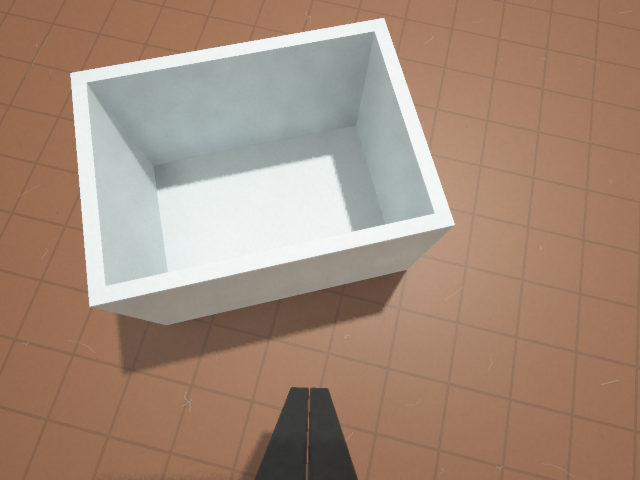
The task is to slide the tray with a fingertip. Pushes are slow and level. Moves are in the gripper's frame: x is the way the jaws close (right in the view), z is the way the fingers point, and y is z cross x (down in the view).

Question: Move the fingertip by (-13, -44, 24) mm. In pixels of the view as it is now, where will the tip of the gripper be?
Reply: (265, 199)

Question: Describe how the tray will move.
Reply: It slides along with almost no turn.

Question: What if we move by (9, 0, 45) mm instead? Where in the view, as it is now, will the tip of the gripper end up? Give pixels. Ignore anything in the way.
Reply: (339, 321)
